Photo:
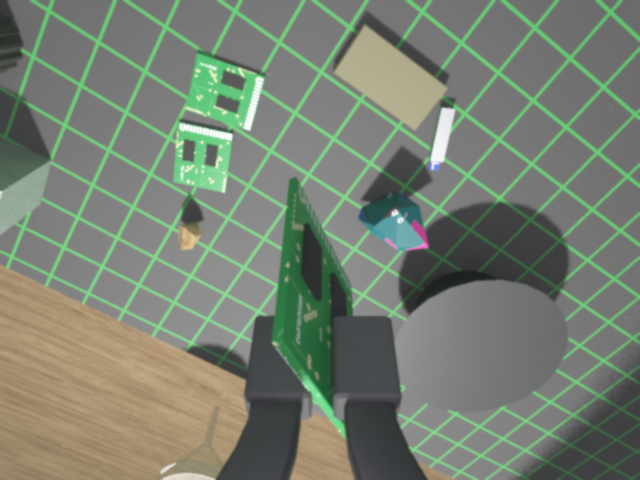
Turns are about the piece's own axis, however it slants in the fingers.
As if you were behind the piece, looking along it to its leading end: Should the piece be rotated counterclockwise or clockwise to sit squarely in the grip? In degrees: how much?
clockwise, 22°
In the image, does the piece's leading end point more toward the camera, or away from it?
away
